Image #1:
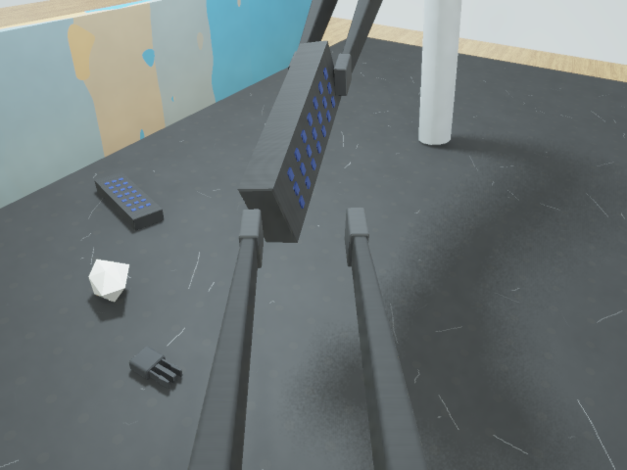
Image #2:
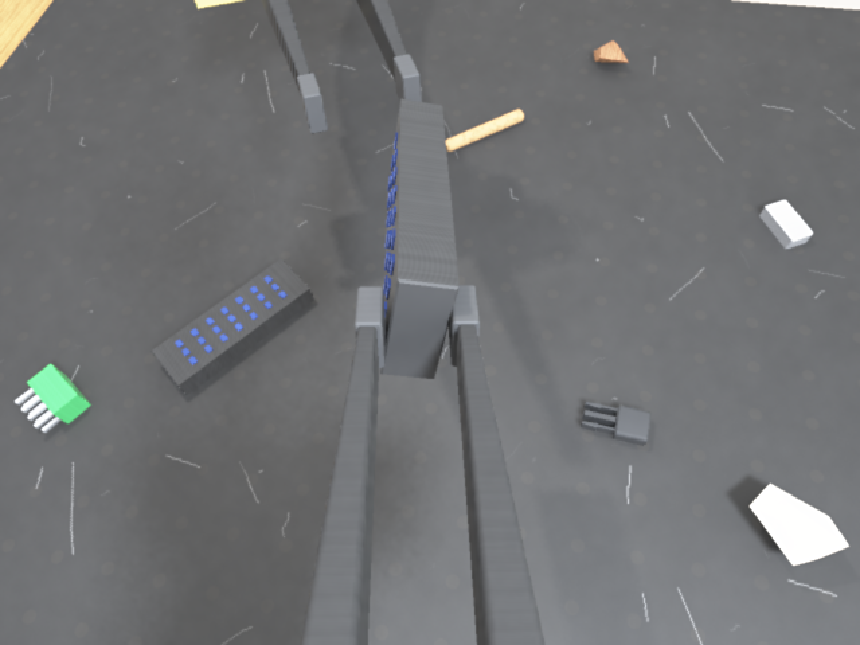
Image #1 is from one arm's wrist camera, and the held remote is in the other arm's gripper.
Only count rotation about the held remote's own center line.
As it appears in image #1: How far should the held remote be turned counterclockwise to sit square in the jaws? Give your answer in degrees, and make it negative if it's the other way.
-10.0
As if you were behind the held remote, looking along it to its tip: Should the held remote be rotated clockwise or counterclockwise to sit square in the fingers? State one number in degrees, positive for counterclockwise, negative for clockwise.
+10.0
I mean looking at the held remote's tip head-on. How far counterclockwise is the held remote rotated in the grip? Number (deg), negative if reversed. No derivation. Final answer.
+10.0
